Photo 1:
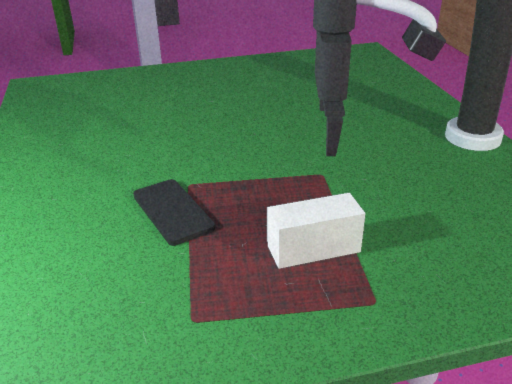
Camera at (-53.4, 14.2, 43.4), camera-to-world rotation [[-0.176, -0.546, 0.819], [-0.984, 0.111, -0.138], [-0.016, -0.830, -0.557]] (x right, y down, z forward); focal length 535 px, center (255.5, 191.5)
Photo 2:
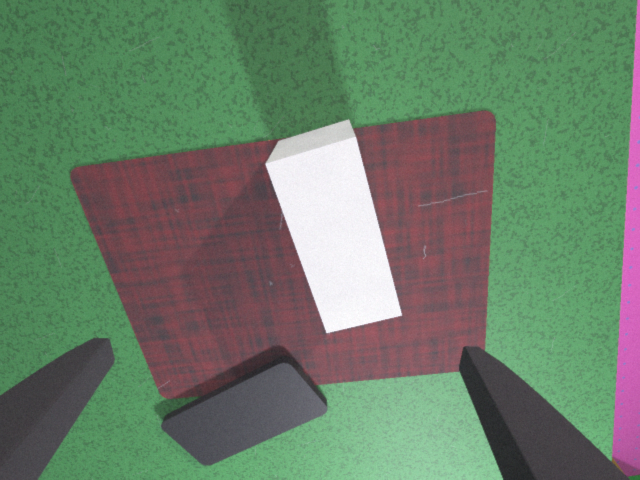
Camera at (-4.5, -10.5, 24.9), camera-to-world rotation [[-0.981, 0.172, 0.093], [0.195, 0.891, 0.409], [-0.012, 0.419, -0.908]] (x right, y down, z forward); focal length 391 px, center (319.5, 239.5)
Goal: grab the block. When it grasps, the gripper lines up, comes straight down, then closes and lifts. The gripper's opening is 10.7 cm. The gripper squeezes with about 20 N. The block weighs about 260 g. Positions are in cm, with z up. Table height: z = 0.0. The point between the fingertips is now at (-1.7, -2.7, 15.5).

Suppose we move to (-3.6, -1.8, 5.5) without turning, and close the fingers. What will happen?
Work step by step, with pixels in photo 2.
Open fingertips: (241, 233) and (439, 237)
Their height above the table: 5.5 cm
Way in: clear.
The fingers overlap it by 0.4 cm from their tips.
Width at the pads: 5.0 cm
Once gripped, the pads press on it about 15° from head-on.
Weight: about 260 g
Center of mass: (337, 224), 0.4 cm horizontally from the middle of where it's gripped
The pads can hold that.
Answer: It's held firmly, and lifts cleanly.
